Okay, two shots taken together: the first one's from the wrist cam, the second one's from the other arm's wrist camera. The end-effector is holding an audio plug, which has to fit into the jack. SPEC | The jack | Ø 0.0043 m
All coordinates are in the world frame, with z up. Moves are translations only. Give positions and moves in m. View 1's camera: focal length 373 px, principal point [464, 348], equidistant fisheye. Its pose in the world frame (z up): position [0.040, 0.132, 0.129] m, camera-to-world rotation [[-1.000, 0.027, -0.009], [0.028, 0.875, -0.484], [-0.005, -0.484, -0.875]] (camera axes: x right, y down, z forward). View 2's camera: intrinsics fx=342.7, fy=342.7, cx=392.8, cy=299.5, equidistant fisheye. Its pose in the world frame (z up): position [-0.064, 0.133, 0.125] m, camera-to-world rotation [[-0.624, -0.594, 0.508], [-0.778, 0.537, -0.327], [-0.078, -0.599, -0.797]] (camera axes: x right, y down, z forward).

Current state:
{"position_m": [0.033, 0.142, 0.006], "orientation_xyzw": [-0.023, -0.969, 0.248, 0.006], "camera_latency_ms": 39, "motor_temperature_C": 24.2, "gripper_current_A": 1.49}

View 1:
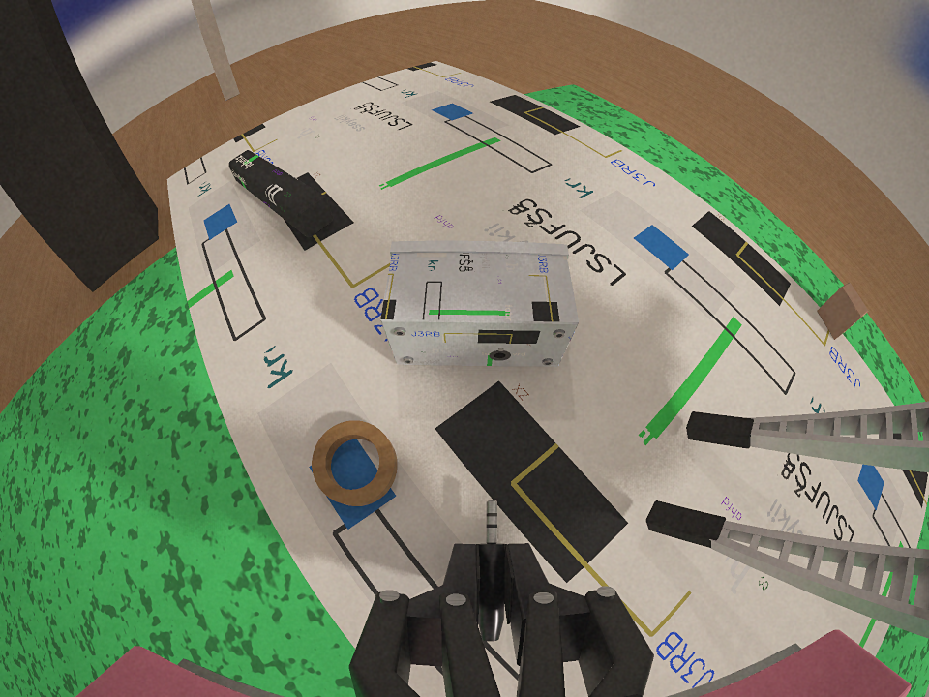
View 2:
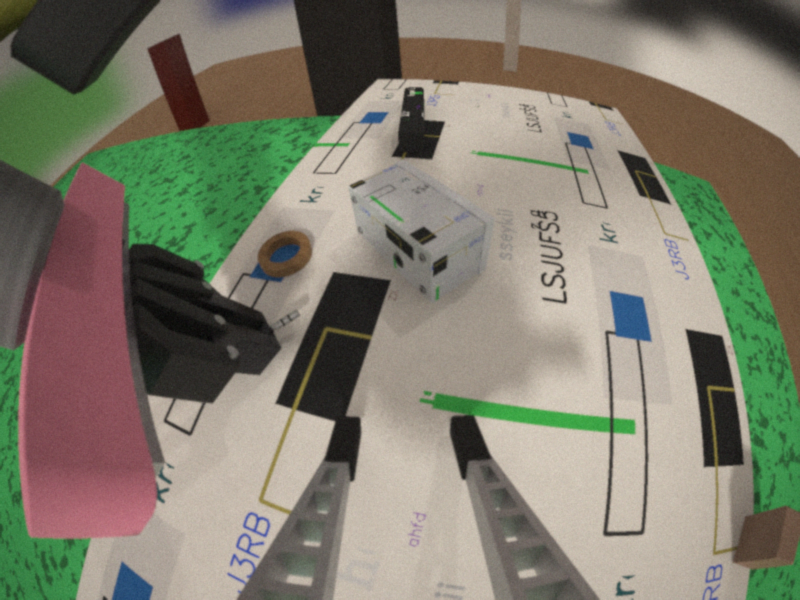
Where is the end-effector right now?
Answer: [0.033, 0.142, 0.006]

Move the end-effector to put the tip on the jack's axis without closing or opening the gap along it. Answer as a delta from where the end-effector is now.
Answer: [-0.003, 0.000, 0.000]
